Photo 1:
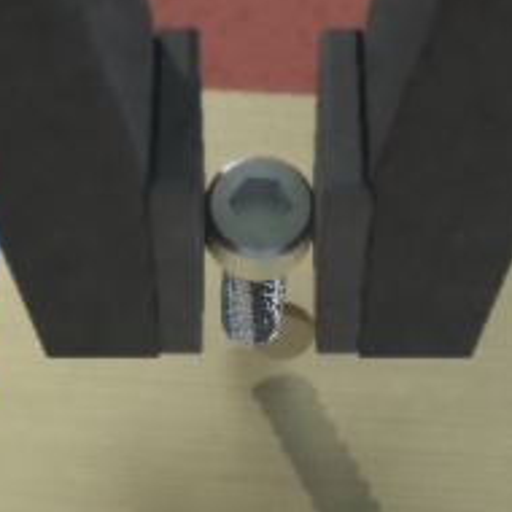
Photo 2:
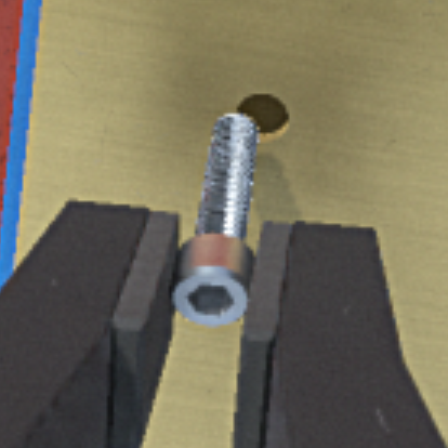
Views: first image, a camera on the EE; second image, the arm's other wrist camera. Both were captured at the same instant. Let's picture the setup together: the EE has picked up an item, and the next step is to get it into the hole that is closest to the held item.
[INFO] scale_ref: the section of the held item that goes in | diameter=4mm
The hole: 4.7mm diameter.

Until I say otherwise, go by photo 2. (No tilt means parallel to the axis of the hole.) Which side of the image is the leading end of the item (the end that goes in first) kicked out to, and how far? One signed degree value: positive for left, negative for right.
3.9°
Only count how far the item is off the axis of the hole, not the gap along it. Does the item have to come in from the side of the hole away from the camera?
Yes
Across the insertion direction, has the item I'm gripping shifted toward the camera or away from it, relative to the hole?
It has shifted away from the camera.
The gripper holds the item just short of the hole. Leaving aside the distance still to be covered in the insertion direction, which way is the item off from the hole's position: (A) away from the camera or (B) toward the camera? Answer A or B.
A
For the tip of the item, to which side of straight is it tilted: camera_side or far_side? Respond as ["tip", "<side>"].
["tip", "camera_side"]
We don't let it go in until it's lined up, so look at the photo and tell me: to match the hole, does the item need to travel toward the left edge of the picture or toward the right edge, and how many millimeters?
Toward the right edge, 1.9 mm
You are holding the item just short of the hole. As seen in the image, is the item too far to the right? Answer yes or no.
No
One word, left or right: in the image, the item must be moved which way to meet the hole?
right
